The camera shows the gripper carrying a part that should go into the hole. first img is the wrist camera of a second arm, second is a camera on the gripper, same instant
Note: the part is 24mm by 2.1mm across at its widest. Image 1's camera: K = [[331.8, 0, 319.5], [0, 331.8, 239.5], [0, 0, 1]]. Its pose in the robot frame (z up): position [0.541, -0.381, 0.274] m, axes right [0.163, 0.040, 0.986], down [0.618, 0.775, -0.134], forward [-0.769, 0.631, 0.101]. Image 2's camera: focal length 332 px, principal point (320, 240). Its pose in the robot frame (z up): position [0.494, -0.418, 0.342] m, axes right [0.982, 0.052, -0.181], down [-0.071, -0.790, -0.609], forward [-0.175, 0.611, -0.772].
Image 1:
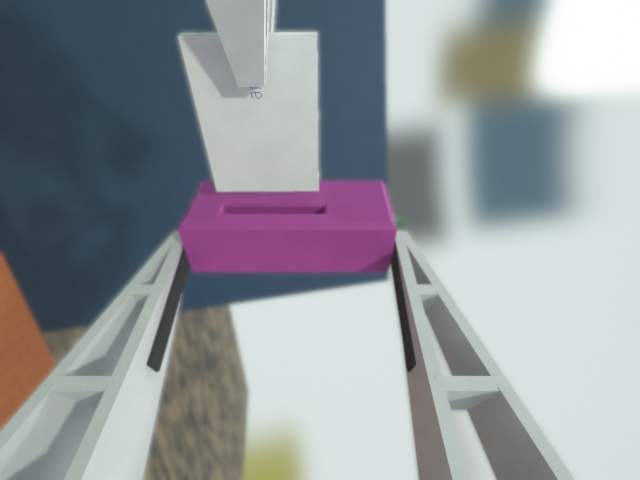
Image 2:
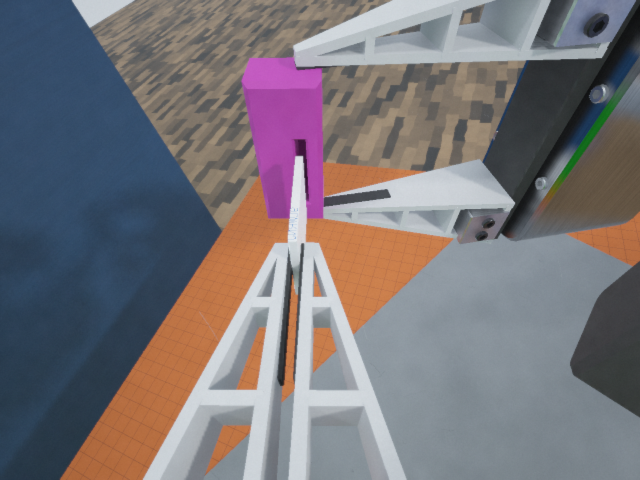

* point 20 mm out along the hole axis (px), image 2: (299, 219)
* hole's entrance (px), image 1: (273, 208)
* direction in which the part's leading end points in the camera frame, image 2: [0.01, -0.77, 0.64]
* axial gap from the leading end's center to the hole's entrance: 5.5 mm
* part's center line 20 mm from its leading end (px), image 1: (257, 103)
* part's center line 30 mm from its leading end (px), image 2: (296, 264)
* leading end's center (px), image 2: (301, 187)
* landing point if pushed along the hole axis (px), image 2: (302, 176)
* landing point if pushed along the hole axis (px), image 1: (270, 208)
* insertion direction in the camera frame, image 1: [0.00, 0.75, 0.66]
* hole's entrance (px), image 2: (302, 174)
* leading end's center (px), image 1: (268, 189)
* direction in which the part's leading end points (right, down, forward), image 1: [0.00, 0.75, 0.66]
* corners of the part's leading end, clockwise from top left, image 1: (218, 187), (318, 186), (318, 191), (216, 192)
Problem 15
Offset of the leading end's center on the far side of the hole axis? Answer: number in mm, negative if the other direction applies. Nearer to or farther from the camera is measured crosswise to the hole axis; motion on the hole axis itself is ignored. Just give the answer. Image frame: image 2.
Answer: 0.7
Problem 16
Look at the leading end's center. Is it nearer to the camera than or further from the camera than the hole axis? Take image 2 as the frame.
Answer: further
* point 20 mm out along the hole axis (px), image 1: (264, 130)
